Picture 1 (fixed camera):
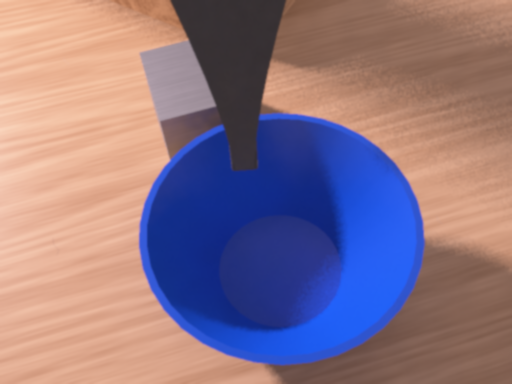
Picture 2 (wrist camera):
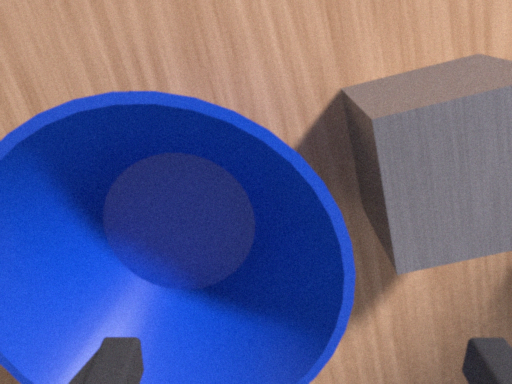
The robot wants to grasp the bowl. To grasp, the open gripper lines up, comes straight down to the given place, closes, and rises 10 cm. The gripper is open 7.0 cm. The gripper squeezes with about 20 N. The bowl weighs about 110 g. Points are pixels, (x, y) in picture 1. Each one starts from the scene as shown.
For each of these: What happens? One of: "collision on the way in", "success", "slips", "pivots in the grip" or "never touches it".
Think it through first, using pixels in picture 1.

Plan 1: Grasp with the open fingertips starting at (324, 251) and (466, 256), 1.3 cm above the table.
Way in: clear.
The fingers overlap it by 3.8 cm from their tips.
Width at the pads: 2.4 cm
Once gripped, the pads press on it about 15° from head-on.
Weight: about 110 g
Center of mass: (280, 251), 5.1 cm horizontally from the middle of where it's gripped
That's more twist than the pads can resist.
Answer: pivots in the grip

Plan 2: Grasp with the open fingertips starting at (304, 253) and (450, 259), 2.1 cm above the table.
Way in: clear.
The fingers overlap it by 3.0 cm from their tips.
Width at the pads: 1.9 cm
Once gripped, the pads press on it about 15° from head-on.
Weight: about 110 g
Center of mass: (280, 251), 5.4 cm horizontally from the middle of where it's gripped
That's more twist than the pads can resist.
Answer: pivots in the grip
